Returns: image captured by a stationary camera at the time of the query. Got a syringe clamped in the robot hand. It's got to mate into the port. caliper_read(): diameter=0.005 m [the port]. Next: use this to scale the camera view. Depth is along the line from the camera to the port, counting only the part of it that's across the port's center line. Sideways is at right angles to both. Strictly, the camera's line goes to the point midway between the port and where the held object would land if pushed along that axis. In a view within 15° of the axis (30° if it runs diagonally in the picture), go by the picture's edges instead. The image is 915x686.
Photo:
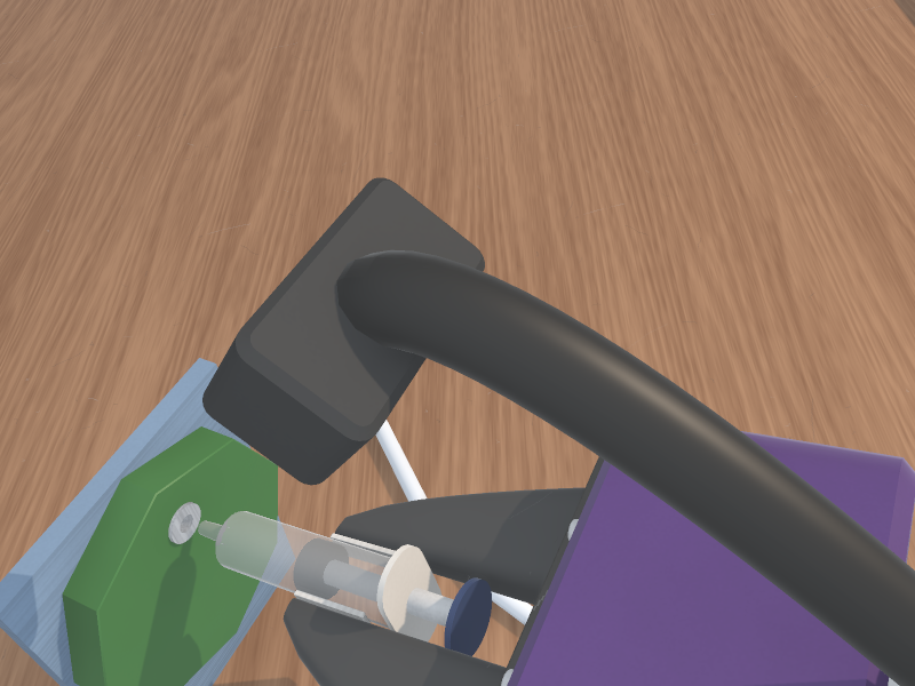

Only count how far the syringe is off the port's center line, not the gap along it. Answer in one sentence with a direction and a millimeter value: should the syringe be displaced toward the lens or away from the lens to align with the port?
It should be displaced 2.9 mm toward the lens.

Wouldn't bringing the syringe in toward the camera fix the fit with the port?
Yes

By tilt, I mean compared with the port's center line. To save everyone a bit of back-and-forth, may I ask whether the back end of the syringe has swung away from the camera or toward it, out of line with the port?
Toward

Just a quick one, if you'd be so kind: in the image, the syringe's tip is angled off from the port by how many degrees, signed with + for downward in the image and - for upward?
+3°

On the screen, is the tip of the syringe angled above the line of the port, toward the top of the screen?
No

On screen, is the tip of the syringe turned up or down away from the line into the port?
down

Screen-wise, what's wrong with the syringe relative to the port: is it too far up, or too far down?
It's too far up on the screen.

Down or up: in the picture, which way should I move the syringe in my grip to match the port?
down

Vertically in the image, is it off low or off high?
High
